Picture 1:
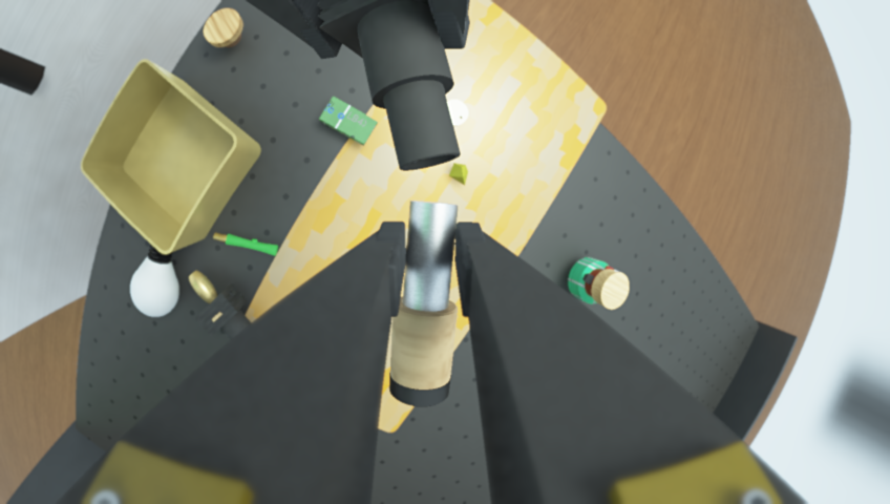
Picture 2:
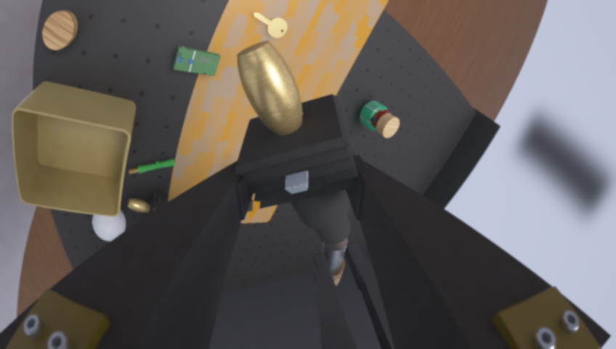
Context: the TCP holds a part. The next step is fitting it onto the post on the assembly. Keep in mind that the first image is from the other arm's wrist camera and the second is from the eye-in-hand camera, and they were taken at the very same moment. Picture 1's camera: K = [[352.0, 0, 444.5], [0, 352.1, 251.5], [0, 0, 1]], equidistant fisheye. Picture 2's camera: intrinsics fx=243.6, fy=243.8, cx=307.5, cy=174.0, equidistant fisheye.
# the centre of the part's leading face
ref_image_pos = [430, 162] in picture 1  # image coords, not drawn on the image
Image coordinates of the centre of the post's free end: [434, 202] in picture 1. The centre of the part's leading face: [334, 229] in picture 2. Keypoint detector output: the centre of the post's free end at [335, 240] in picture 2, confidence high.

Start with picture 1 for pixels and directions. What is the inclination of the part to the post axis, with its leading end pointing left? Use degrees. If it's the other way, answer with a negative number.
-18.5

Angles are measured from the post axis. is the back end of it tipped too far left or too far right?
left

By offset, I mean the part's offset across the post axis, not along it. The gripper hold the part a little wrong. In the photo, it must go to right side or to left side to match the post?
Right side

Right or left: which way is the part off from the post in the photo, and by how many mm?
Left, 2 mm

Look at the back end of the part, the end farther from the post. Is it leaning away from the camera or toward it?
Away

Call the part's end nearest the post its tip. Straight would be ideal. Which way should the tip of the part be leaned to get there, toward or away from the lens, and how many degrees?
Away from the lens, 4.7°
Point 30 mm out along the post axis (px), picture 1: [442, 111]
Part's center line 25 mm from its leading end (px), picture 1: [413, 92]
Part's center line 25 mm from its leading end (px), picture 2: [323, 205]
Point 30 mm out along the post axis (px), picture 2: [341, 212]
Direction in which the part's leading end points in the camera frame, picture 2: [0.31, 0.68, 0.67]
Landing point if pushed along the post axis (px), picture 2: [332, 240]
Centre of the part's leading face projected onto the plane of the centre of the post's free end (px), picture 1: [426, 202]
